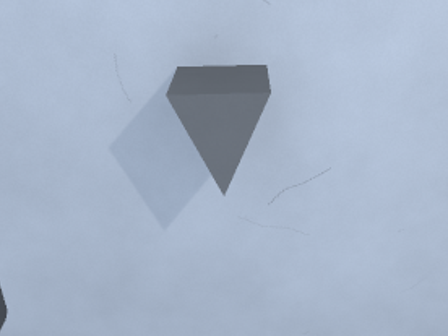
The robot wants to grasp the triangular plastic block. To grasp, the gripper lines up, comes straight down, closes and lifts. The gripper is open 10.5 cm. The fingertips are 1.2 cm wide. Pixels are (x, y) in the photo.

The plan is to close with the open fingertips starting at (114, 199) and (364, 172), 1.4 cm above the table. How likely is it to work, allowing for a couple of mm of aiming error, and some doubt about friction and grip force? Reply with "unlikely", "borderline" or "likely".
borderline
